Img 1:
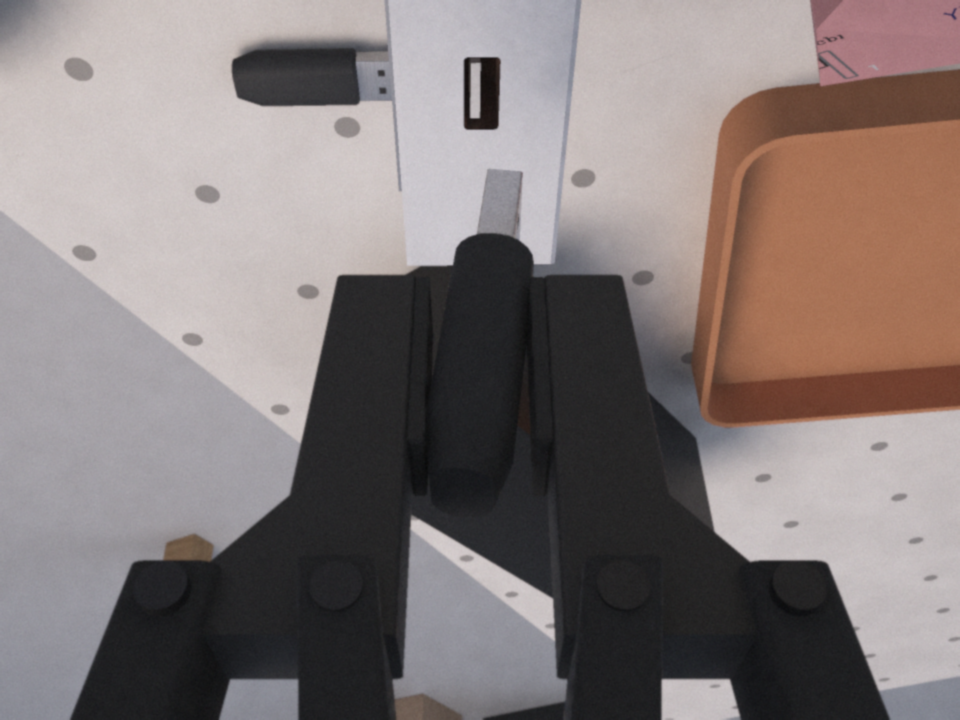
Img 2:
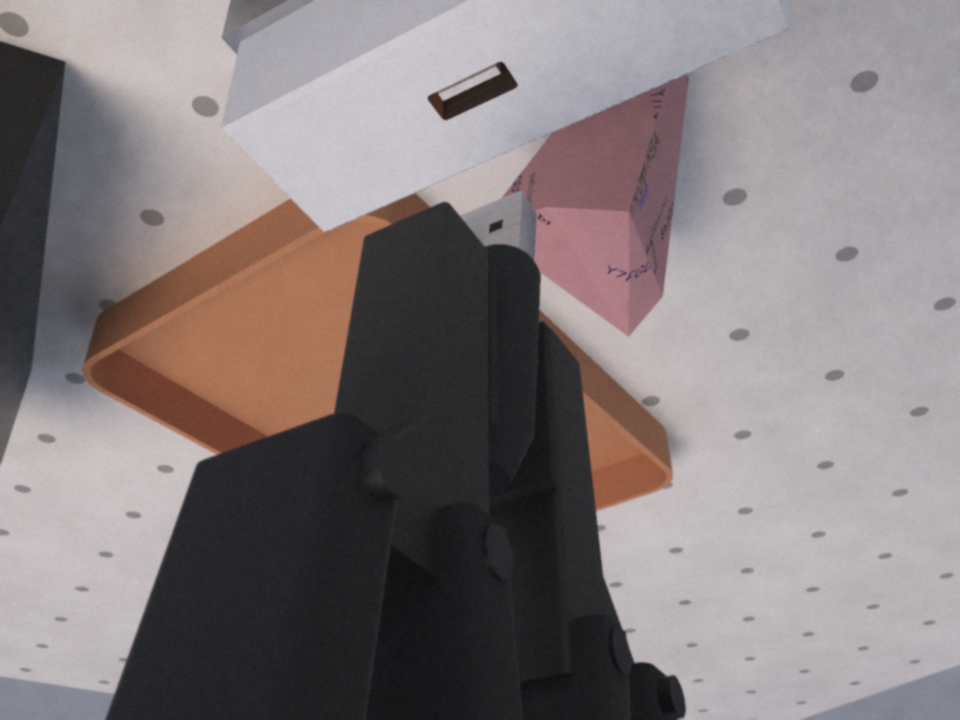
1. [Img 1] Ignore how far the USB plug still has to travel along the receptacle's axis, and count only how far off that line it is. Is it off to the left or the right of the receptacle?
right

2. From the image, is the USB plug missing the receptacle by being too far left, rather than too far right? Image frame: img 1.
No

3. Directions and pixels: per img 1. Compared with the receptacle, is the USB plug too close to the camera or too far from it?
Too close

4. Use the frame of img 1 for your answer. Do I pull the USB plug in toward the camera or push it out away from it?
Push it out away from the camera, 1.0 mm.

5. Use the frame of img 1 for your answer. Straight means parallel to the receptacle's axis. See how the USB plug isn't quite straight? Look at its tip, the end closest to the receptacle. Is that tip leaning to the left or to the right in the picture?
Right
